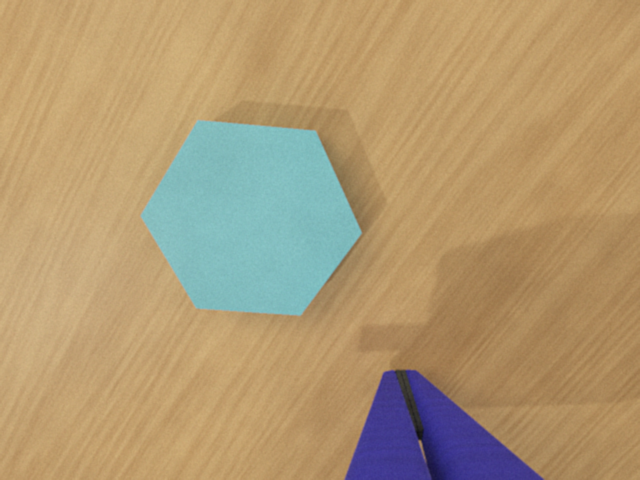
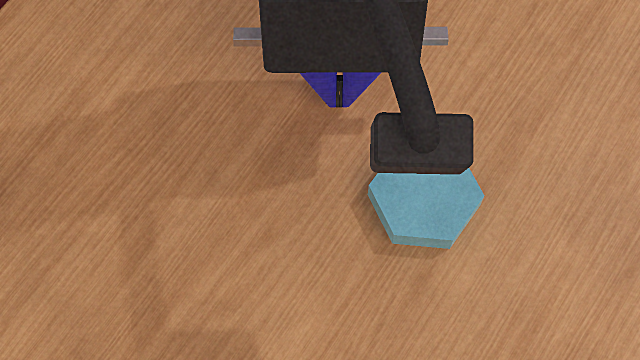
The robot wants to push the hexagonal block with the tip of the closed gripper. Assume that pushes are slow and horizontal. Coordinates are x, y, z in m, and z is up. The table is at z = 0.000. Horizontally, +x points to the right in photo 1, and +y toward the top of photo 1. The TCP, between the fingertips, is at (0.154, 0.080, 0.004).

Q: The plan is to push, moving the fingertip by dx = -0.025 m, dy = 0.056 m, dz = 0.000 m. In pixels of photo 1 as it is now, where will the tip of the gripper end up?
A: (328, 218)

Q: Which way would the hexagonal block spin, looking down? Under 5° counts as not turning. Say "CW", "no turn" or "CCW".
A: CCW

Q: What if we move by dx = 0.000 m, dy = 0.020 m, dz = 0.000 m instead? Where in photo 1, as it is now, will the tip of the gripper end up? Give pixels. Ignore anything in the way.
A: (402, 322)
